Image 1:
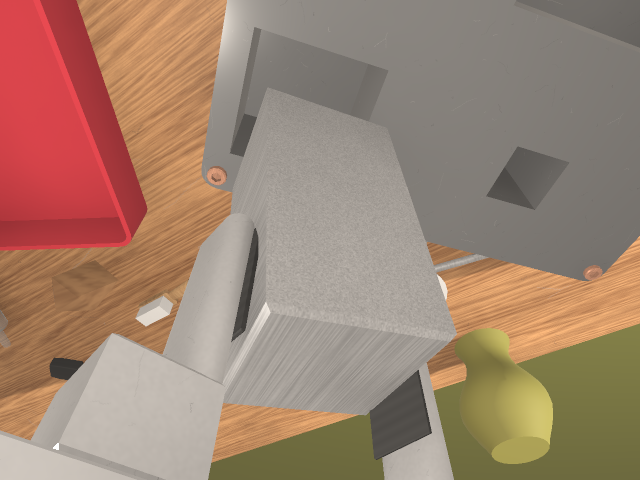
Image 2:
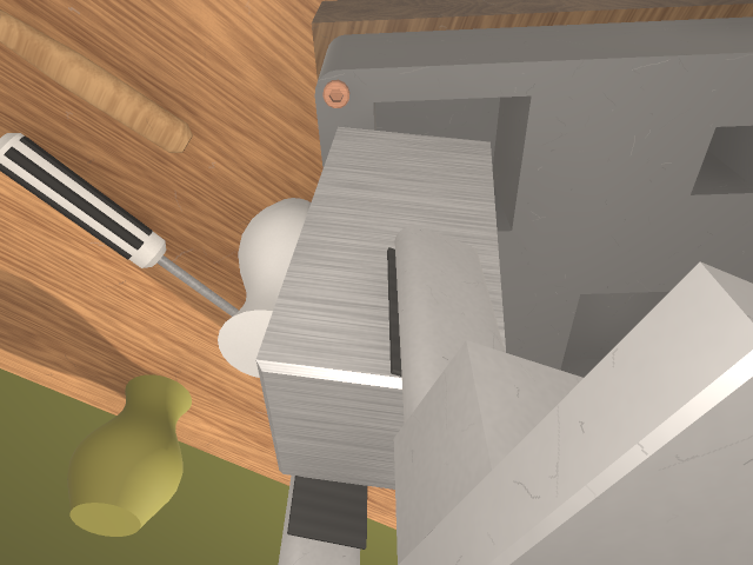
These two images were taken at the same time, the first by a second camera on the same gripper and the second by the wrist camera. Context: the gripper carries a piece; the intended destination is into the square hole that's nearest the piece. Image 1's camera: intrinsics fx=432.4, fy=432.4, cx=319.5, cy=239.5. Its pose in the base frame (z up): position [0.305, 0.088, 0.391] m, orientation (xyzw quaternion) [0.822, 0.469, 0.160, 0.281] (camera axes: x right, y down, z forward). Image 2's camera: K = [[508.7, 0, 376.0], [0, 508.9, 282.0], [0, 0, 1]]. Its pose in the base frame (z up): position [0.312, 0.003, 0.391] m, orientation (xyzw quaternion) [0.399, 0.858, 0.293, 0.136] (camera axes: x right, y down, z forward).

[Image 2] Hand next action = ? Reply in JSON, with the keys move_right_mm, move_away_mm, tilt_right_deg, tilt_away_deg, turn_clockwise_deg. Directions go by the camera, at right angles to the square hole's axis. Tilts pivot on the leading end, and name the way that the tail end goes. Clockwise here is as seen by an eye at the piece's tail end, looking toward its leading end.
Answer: {"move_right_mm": 11.9, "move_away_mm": -1.9, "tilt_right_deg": 8, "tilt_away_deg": -6, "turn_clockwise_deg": -5}
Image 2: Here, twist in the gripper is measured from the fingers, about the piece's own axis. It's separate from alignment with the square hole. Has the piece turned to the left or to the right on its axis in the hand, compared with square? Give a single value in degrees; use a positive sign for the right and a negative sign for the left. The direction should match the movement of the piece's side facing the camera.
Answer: -20
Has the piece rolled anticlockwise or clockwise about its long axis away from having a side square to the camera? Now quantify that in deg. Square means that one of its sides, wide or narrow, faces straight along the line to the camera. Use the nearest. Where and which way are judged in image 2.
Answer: anticlockwise, 1°
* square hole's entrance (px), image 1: [304, 114]
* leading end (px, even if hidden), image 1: [306, 157]
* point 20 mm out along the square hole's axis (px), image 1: [302, 142]
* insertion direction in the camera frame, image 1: [0.00, -0.61, 0.79]
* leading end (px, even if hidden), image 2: [407, 194]
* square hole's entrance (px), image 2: [448, 172]
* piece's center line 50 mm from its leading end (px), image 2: [388, 338]
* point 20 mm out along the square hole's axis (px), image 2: [457, 208]
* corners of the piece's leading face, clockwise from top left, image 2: [343, 129], [484, 143], [461, 250], [343, 236]
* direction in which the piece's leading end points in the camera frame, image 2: [0.12, -0.70, 0.70]
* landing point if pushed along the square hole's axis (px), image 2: [406, 186]
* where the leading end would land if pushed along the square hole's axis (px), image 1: [306, 150]
